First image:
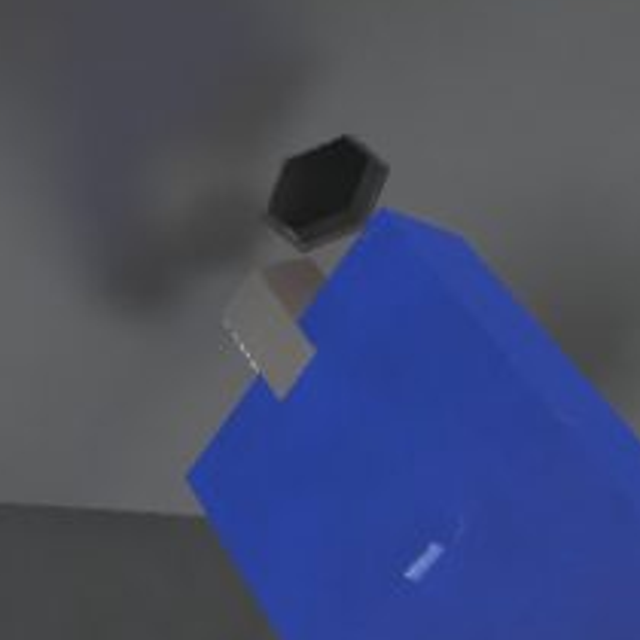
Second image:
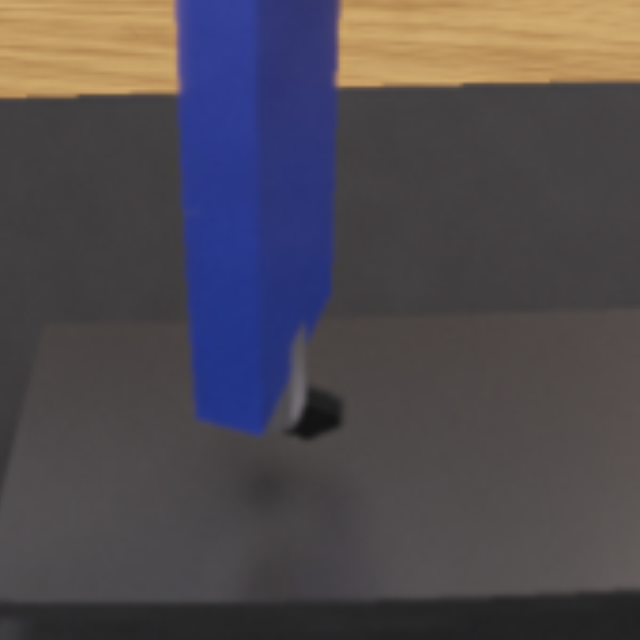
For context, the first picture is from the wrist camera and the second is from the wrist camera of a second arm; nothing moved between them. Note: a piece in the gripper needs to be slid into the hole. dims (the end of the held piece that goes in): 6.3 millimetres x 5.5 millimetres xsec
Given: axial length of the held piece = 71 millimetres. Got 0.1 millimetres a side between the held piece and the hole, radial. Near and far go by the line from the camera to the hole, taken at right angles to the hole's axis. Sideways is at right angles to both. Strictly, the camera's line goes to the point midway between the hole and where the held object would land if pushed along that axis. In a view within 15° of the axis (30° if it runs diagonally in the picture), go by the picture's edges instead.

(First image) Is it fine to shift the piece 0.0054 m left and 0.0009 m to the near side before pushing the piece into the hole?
Not yet. That move goes the wrong way. Tilt the piece's tail end 4.9° to the near side, pivoting on its leading end. Turn it 16.2° counterclockwise, as seen from its tail end. Shift the piece 0.0054 m right and 0.0009 m to the near side. Then slide it straight in.
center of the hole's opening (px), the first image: (325, 194)
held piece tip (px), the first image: (274, 302)
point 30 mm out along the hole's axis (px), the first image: (531, 461)
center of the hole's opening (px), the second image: (307, 412)
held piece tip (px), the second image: (267, 409)
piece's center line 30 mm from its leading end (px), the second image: (264, 109)
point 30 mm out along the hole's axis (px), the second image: (282, 121)
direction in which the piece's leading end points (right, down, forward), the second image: [-0.09, 0.79, 0.60]
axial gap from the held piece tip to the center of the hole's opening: 0.0048 m
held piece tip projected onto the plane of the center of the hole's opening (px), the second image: (272, 450)
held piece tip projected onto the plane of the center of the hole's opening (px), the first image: (249, 265)
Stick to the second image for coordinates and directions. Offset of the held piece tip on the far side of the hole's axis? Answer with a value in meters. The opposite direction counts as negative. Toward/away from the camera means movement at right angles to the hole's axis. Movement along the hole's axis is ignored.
-0.0042
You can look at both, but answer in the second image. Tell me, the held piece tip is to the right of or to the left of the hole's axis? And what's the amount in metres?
left, 0.0034 m
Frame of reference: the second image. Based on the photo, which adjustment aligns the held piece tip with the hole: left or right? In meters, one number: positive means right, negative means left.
0.0034
